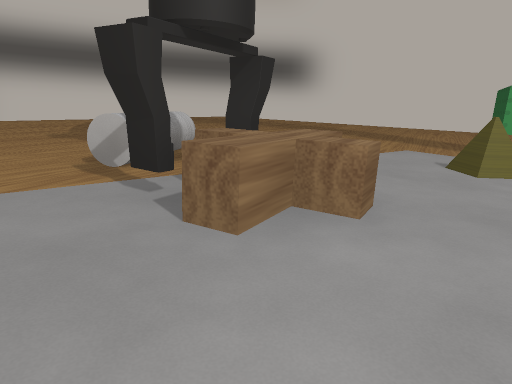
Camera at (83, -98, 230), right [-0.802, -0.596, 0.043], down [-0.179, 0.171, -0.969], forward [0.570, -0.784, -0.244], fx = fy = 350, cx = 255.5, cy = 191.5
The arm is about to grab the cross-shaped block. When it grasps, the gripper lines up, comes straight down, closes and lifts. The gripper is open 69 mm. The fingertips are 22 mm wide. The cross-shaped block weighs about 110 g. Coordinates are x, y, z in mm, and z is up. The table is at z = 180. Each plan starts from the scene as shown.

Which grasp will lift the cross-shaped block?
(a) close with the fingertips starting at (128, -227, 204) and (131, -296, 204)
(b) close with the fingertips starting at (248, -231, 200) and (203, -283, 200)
(a)
